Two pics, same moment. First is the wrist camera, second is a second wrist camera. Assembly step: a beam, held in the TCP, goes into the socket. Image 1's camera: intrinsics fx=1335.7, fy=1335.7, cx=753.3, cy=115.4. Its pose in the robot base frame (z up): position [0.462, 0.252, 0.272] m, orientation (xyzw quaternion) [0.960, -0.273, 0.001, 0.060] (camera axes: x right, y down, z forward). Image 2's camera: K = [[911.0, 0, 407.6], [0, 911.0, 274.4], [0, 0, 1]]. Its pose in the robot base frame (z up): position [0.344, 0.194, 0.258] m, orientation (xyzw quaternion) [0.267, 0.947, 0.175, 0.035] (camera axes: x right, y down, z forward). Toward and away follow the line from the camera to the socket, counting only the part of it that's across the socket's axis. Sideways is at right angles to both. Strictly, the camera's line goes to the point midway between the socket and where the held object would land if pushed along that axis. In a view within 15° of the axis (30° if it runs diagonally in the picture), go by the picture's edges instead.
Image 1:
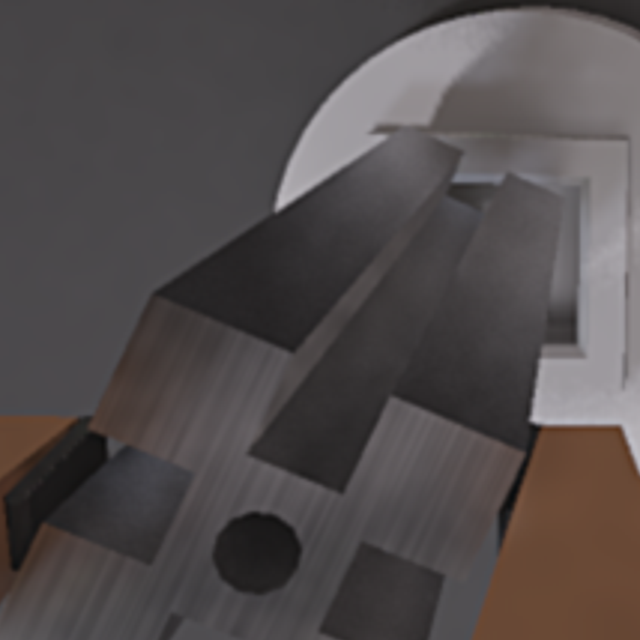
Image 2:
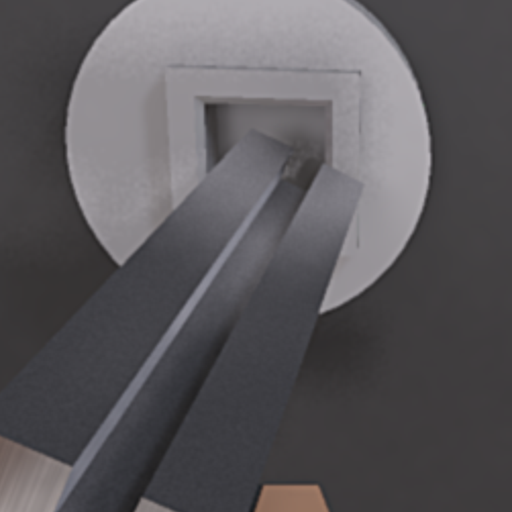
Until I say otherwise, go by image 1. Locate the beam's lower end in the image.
(449, 238)
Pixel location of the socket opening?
(495, 266)
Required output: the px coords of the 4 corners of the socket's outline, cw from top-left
(412, 183), (579, 186), (577, 348), (412, 345)
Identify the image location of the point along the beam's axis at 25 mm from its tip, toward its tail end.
(432, 266)
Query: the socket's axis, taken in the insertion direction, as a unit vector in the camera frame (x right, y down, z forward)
[-0.03, -0.11, 0.99]
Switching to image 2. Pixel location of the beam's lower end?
(284, 208)
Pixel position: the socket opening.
(264, 165)
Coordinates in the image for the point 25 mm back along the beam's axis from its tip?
(263, 243)
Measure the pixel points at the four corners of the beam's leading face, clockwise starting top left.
(252, 127), (364, 183), (314, 284), (206, 232)
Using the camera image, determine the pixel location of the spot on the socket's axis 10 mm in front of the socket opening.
(259, 175)
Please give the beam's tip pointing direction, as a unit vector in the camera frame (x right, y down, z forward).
[0.06, -0.38, 0.93]
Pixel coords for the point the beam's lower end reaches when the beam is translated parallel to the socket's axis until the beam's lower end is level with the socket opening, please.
(288, 195)
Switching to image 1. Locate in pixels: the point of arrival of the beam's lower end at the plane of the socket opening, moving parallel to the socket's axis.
(462, 225)
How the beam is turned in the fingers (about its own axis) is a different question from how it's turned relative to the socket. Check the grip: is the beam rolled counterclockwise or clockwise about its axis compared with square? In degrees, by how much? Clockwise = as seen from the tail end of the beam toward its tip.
24 deg clockwise
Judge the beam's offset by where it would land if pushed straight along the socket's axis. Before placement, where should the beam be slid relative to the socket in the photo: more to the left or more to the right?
It should be slid more to the right.
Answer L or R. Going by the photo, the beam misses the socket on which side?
L
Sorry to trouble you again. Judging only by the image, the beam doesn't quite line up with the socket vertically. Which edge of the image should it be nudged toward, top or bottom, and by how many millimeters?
Bottom, 7.9 mm
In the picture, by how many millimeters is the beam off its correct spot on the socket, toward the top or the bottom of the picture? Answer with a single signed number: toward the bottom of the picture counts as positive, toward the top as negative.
-7.9 mm
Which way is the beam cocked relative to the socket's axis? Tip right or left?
Left
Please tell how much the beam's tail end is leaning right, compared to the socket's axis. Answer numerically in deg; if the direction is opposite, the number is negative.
5
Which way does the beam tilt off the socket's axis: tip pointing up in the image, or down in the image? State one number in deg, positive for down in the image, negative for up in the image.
2
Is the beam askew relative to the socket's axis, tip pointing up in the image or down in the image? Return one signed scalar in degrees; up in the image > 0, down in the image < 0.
-2
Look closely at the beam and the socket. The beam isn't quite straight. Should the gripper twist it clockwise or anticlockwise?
anticlockwise
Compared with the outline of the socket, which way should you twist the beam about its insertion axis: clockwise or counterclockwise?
Twist it counterclockwise.
